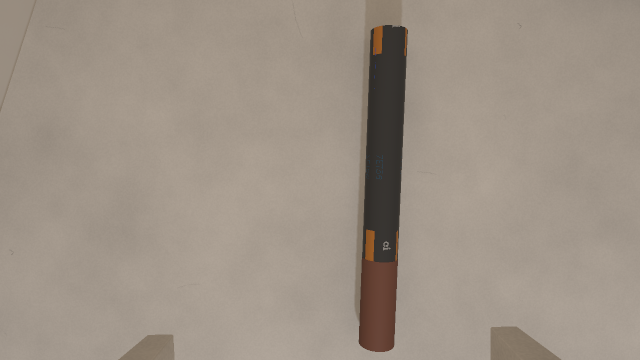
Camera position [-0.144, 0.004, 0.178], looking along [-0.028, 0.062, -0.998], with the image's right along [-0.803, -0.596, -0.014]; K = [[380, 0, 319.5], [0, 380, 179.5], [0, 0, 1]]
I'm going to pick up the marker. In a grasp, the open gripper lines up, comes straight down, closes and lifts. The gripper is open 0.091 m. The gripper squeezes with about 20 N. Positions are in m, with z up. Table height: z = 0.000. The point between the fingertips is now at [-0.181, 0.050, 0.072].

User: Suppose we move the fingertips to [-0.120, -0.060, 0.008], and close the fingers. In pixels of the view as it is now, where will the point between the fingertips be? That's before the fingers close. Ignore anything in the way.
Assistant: [368, 1]

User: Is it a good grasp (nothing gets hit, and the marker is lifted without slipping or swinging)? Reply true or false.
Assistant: false
